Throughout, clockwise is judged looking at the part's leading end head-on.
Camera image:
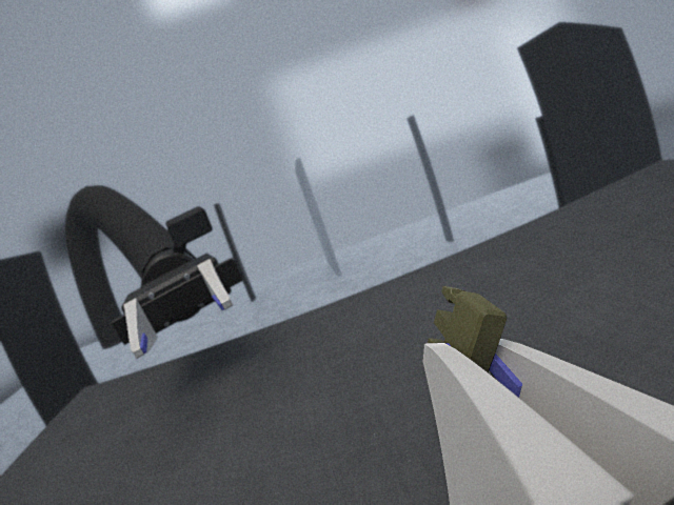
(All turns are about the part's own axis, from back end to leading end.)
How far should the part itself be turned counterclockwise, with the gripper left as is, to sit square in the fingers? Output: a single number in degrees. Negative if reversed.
-11
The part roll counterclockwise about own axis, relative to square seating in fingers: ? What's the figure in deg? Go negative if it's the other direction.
11
